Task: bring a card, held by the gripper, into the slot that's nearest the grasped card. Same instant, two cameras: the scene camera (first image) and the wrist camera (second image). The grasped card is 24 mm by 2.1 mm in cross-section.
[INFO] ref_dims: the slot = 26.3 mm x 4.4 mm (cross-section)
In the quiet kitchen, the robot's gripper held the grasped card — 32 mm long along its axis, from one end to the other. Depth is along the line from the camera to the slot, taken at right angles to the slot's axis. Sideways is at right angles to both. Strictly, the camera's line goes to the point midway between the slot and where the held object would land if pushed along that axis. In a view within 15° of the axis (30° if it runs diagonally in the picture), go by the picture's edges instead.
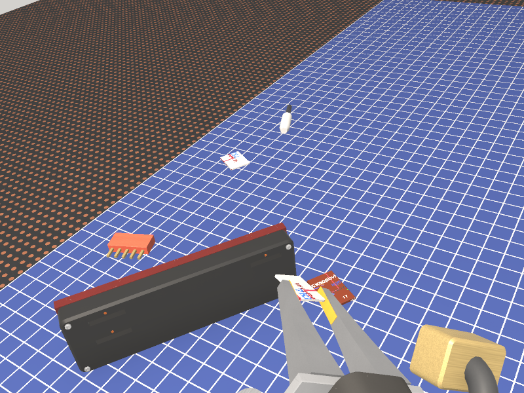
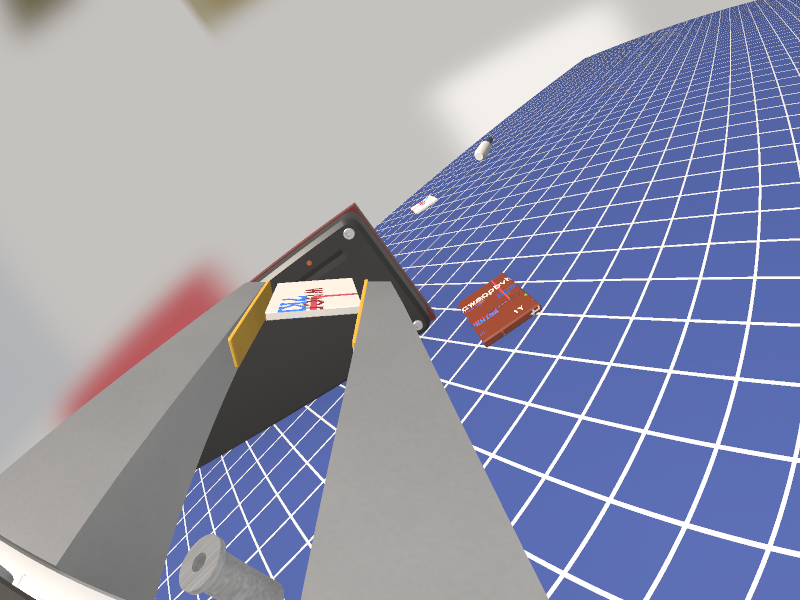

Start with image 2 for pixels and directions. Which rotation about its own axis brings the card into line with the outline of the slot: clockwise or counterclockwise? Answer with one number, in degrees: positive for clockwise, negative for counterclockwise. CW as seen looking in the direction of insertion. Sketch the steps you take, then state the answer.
Across its leading end, its midline runs from (278, 286) to (352, 280)
Matched to the slot, that would run from (286, 305) to (344, 261)
So it's rolled about 34° clockwise
So: -34

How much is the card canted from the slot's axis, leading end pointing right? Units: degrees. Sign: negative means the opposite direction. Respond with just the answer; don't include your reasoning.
-4

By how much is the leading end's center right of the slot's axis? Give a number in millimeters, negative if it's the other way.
+0.6

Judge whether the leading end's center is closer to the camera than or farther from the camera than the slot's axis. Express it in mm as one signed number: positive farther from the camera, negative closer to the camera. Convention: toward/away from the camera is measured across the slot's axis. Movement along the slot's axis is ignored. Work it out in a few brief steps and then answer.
Image 2: leading end at (315, 283), slot at (317, 272)
Image 1: leading end at (287, 276), slot at (266, 259)
Let g be the gap along the axis, d the offset away from image 2's camera, and s the offset to the right in image 2
s ≈ 0.6 mm
In image 2 it looks 3.5 mm out along the axis: 0.34 g + 0.94 d = 3.5
In image 1 it looks 18.6 mm out along the axis: 0.71 g + 0.17 d + 0.69 s = 18.6
Solving: g = 27.1 mm, d = -6.1 mm
So: -6.1

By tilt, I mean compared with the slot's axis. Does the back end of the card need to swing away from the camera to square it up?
Yes

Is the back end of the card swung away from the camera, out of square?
No
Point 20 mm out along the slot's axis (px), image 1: (276, 275)
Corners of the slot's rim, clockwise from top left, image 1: (250, 263), (281, 252), (281, 256), (251, 267)
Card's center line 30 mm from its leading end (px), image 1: (311, 298)
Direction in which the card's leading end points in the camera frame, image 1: [-0.53, -0.42, 0.74]
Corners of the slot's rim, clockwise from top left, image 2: (288, 287), (340, 249), (347, 258), (295, 295)
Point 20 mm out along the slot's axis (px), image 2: (310, 291)
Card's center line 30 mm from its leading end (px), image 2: (313, 310)
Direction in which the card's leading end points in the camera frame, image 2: [-0.20, -0.26, 0.94]
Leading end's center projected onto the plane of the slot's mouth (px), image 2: (323, 258)
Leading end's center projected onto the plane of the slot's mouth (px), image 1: (272, 254)
